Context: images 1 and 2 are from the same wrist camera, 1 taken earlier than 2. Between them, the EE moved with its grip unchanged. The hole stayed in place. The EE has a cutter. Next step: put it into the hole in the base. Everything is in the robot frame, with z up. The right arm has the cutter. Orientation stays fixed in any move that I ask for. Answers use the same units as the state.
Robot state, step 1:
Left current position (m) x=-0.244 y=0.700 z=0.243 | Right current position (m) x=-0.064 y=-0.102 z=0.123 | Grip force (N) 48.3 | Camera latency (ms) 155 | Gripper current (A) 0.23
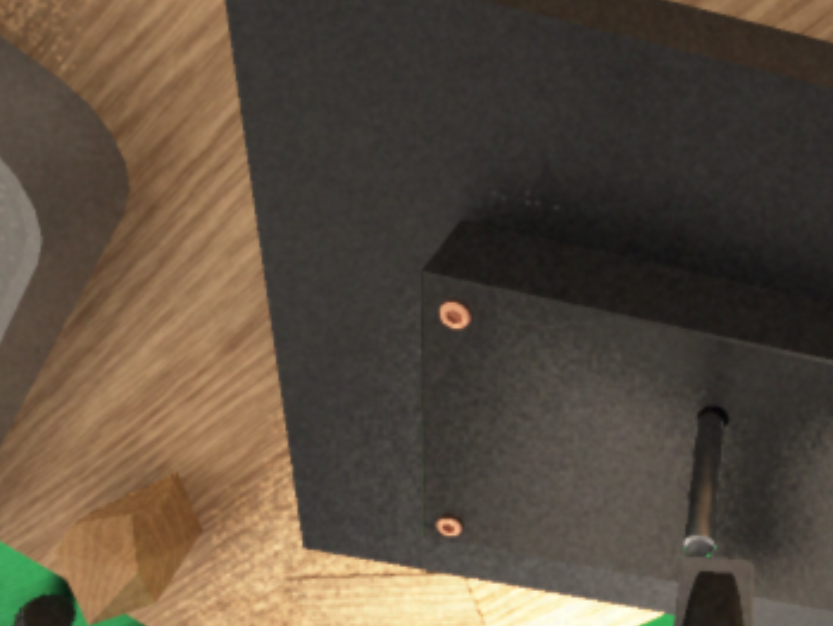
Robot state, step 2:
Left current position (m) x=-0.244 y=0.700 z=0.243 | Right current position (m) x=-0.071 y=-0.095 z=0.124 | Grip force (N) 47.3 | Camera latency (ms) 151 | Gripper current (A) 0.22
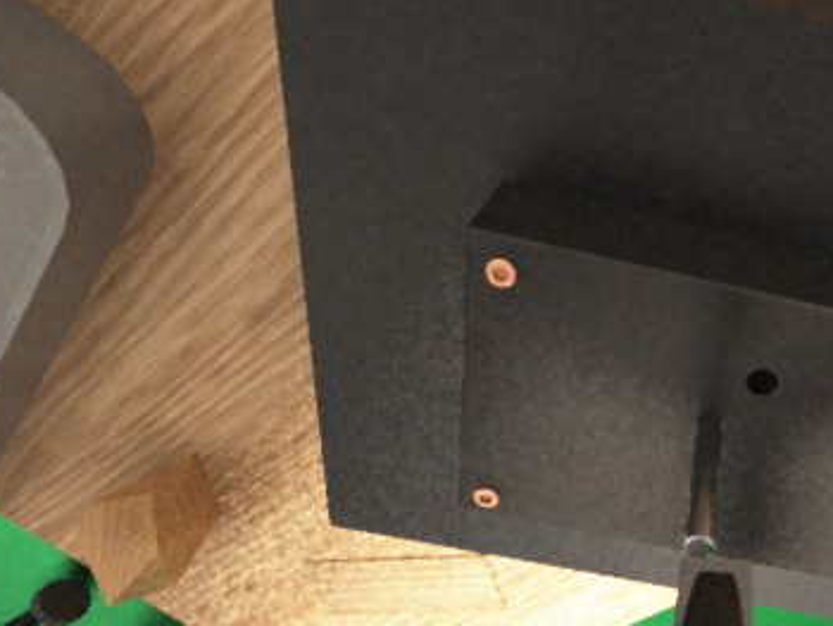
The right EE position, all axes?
x=-0.071 y=-0.095 z=0.124

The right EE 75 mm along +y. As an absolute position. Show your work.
Now at x=-0.071 y=-0.095 z=0.124
Move by x=0.000 y=0.075 z=0.000
x: -0.071 + 0.000 = -0.071
y: -0.095 + 0.075 = -0.020
z: 0.124 + 0.000 = 0.124
So: x=-0.071 y=-0.020 z=0.124
